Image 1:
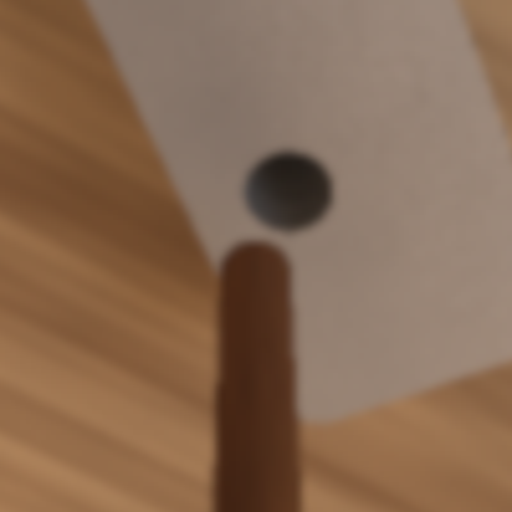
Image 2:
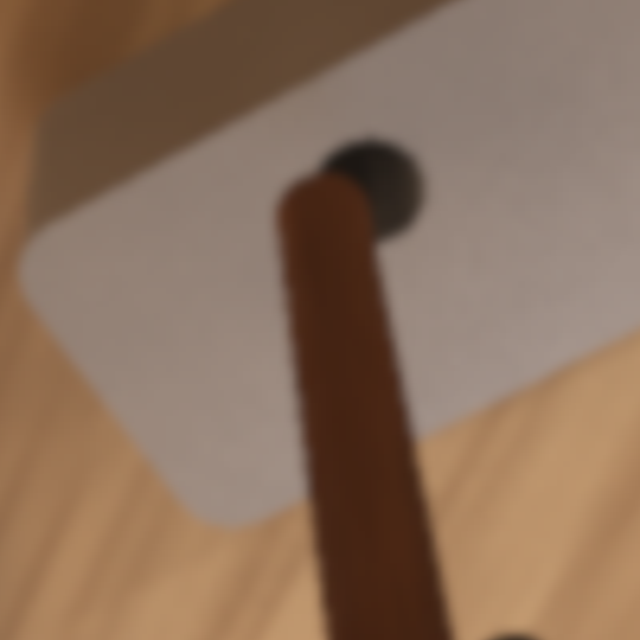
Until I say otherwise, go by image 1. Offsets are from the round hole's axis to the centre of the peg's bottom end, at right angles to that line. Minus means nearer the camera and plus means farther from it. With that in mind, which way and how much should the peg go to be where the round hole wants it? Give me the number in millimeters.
-3.6 mm
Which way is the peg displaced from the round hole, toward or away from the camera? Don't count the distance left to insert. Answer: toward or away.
away
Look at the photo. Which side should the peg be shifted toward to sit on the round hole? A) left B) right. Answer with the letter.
B
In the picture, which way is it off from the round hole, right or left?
left
